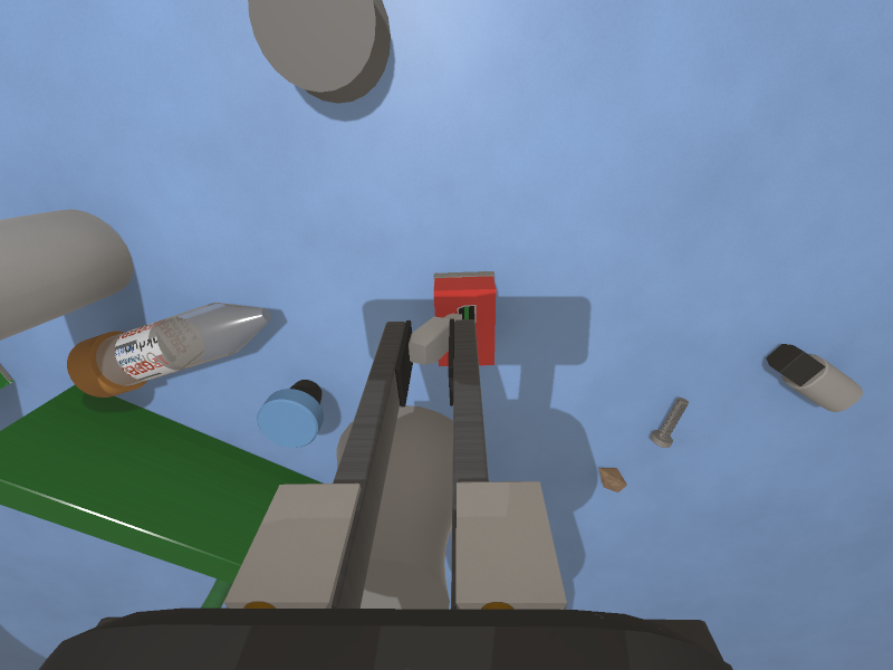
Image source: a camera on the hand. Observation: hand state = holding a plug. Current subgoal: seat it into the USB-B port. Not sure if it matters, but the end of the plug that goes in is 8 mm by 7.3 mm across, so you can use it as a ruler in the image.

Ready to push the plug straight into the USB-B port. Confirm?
No. Tilt the plug's rear end 23° to the right and 7° away from the viewer, pivoting on its tip. Move the plug 5.6 mm to the right. Then guide it straight in.
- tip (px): (454, 321)
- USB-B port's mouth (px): (466, 314)
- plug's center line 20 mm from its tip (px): (435, 337)
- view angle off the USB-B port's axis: 28°
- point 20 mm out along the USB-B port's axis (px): (467, 335)
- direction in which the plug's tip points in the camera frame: [0.42, -0.37, 0.83]
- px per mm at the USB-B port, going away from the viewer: 1.9
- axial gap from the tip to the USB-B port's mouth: 6.2 mm
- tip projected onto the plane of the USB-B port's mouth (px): (455, 315)
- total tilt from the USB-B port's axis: 24°
